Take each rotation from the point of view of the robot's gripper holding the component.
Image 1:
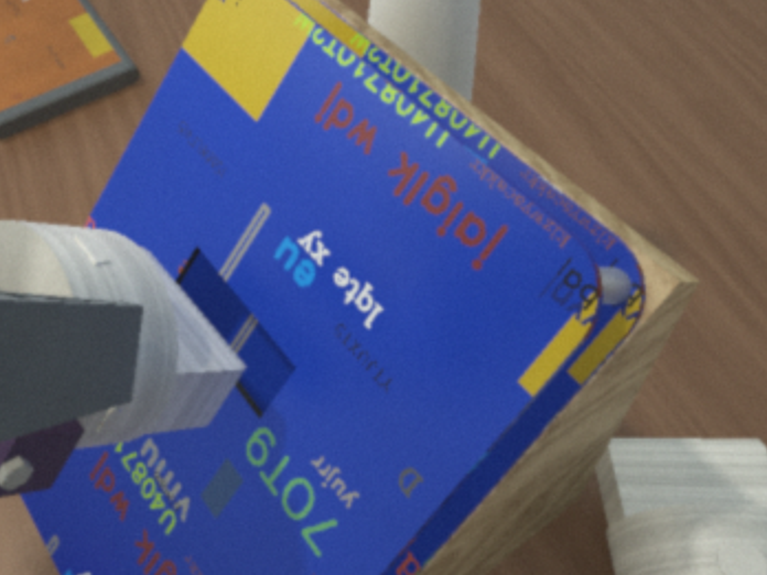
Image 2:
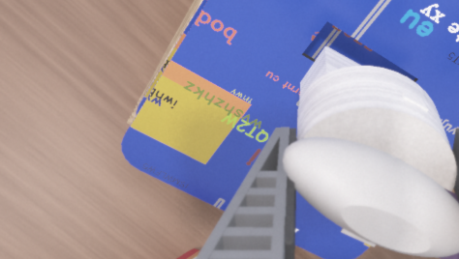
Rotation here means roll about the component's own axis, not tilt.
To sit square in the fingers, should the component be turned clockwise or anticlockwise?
anticlockwise

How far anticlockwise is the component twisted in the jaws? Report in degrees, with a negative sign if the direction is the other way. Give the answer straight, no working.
-31

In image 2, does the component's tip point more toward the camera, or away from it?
away
